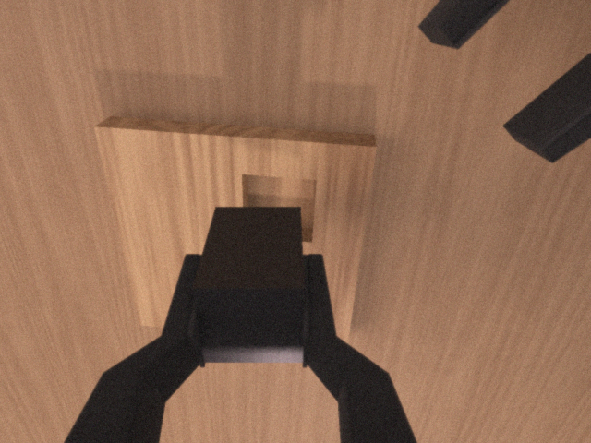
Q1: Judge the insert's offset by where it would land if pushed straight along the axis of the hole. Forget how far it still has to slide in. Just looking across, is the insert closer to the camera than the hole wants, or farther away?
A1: closer
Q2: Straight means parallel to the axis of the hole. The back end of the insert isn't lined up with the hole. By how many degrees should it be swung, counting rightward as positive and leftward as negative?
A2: -7°
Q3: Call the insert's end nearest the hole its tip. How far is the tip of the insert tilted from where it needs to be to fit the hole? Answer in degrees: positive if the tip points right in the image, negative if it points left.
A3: -7°
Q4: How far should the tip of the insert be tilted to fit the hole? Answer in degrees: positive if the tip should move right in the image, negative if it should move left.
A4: +7°
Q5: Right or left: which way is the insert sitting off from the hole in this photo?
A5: left
